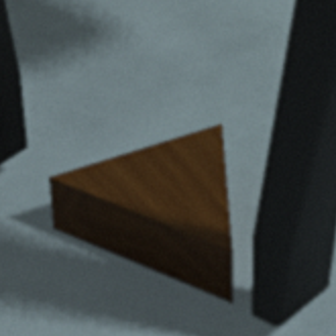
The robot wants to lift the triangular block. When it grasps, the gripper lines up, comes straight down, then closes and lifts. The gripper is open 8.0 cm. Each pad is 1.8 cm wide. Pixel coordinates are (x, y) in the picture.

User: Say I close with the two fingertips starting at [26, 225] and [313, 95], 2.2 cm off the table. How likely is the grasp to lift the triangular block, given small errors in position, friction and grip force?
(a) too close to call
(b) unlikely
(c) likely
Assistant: b
